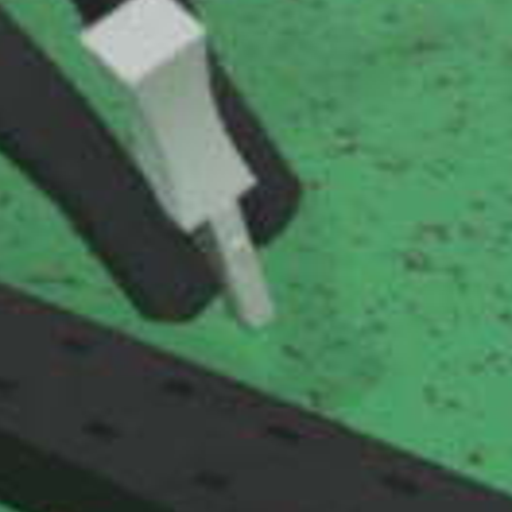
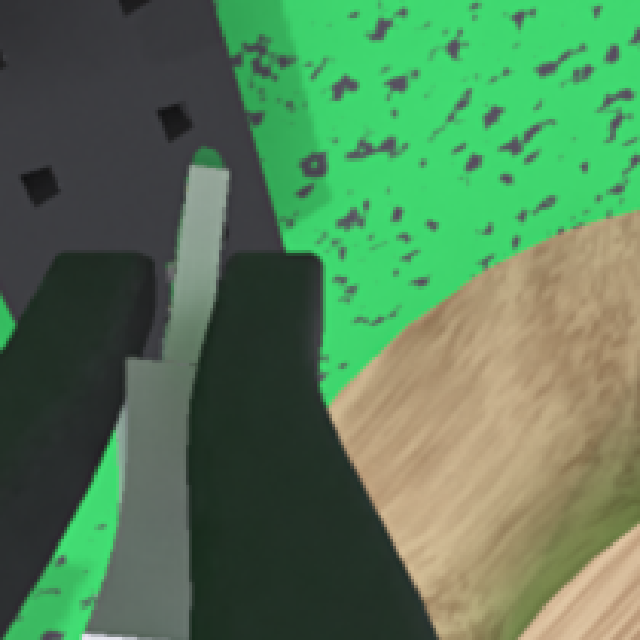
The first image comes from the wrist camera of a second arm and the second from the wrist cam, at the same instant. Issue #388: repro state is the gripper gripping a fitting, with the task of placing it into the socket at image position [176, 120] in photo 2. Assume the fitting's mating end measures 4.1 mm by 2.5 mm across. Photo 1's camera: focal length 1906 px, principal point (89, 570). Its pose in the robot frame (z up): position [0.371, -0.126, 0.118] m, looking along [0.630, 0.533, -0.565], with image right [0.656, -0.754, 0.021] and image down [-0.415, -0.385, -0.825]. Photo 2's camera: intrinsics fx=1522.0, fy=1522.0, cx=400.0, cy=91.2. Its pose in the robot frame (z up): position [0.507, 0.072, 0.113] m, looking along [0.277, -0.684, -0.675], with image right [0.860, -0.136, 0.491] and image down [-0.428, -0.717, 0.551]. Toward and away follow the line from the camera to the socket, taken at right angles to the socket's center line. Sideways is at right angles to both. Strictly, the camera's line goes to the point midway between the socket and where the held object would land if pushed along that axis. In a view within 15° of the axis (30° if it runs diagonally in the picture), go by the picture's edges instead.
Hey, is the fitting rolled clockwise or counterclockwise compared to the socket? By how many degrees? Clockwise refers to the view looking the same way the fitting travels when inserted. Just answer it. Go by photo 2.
20 degrees clockwise
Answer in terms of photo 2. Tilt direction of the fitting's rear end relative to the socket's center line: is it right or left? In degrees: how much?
29 degrees left
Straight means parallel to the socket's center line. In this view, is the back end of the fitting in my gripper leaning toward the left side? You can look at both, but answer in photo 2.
Yes
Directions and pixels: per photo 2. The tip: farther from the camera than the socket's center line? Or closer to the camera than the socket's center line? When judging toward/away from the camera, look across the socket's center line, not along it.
Closer
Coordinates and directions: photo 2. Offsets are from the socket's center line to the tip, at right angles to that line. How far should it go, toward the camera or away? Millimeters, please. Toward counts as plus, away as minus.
-5.3 mm
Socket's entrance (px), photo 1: (284, 434)
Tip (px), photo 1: (250, 329)
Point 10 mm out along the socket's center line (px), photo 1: (291, 355)
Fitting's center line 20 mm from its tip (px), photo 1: (206, 210)
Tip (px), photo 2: (208, 155)
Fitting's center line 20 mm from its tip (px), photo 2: (184, 352)
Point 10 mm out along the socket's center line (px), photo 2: (220, 184)
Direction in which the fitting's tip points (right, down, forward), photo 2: [0.00, -0.71, 0.71]
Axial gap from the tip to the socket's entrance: 11.5 mm
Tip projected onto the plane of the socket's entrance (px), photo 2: (156, 81)
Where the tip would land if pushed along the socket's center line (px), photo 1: (243, 420)
